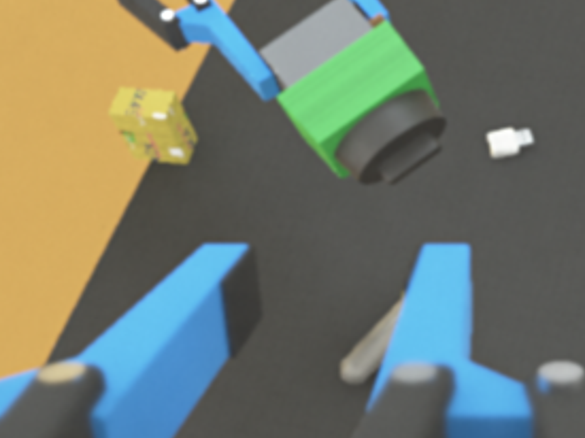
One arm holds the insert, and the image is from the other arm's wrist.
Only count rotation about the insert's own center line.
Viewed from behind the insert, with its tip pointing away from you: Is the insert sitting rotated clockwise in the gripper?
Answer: Yes
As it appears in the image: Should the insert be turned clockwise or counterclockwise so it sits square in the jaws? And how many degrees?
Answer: 10° clockwise
